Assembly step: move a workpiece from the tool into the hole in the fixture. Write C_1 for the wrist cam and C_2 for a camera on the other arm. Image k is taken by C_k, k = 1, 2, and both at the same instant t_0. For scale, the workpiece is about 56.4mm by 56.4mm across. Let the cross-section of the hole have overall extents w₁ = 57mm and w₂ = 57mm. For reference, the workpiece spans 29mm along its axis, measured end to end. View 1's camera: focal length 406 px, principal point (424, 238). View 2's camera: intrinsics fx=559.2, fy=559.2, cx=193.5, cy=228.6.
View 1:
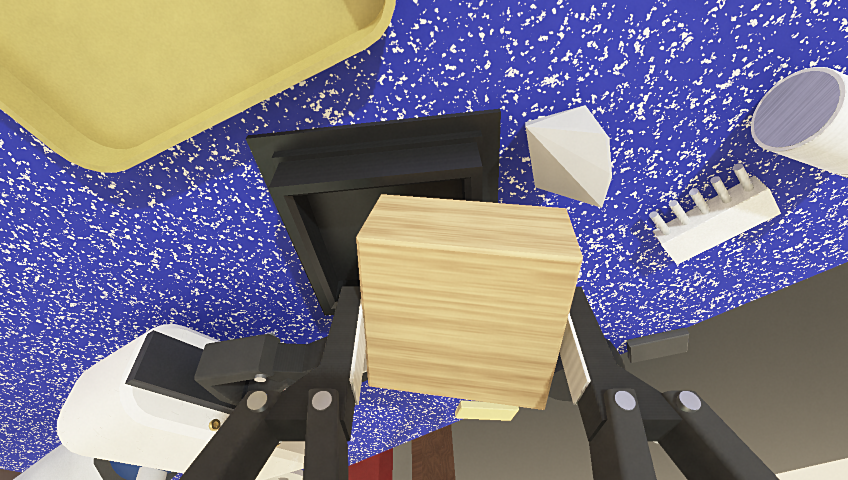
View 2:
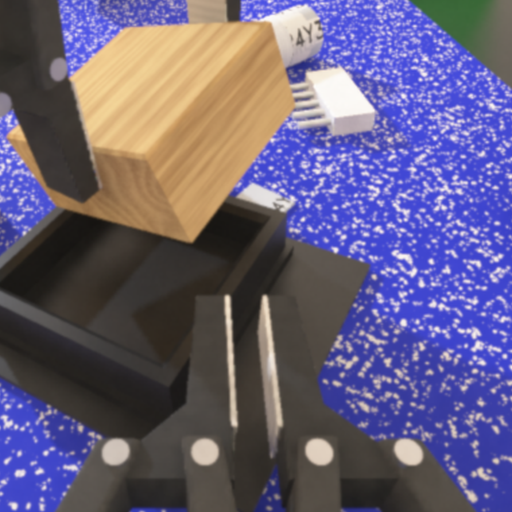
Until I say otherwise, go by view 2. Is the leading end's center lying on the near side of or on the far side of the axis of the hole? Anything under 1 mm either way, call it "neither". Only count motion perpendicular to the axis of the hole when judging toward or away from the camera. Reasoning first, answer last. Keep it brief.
View 2: leading end at (173, 159), hole at (132, 248)
View 1: leading end at (465, 274), hole at (390, 252)
Let g be the gap along the axis, d the offset away from view 2's camera, and s the offset to the right in view 2
s ≈ 16.2 mm
In view 2 it looks 24.1 mm out along the axis: 0.73 g + 0.68 d - 0.05 s = 24.1
In view 1 it looks 6.6 mm out along the axis: 0.71 g - 0.53 d + 0.46 s = 6.6
Solving: g = 14.5 mm, d = 21.1 mm
Final answer: Far side
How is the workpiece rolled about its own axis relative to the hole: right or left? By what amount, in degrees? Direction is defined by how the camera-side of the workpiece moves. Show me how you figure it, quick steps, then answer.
Across its leading end, its midline runs from (119, 222) to (220, 105)
Matched to the hole, that would run from (126, 223) to (213, 105)
So it's rolled about 6° left
Final answer: Left, 6°
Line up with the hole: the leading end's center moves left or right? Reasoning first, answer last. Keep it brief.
Leading end at (173, 159), hole at (132, 248)
Gap along the axis ≈ 14.5 mm
Pushed straight in, it lands at (177, 196)
Its miss has a component of 52.6 px right
Scale that way ≈ 3.25 px/mm
Offset = 52.6 / 3.25 = 16.2 mm
Final answer: Left
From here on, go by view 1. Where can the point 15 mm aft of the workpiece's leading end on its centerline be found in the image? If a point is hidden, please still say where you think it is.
(462, 302)
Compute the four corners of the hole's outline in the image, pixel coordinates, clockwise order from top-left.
(291, 199), (464, 182), (468, 294), (334, 305)
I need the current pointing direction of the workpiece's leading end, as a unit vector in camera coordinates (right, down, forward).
[0.15, -0.50, 0.85]
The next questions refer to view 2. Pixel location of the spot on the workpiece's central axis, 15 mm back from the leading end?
(153, 120)
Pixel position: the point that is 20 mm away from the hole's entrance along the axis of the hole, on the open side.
(121, 195)
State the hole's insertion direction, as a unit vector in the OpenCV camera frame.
[0.07, 0.74, 0.67]
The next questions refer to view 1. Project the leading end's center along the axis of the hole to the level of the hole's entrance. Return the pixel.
(461, 245)
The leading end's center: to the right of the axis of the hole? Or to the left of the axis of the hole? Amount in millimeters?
Right, 26.3 mm
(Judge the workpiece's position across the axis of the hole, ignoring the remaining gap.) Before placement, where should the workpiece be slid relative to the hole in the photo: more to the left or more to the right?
It should be slid more to the left.
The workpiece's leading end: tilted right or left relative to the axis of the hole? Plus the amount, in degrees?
Right, 10°
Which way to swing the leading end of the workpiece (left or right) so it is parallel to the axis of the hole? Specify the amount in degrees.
Left, 10°
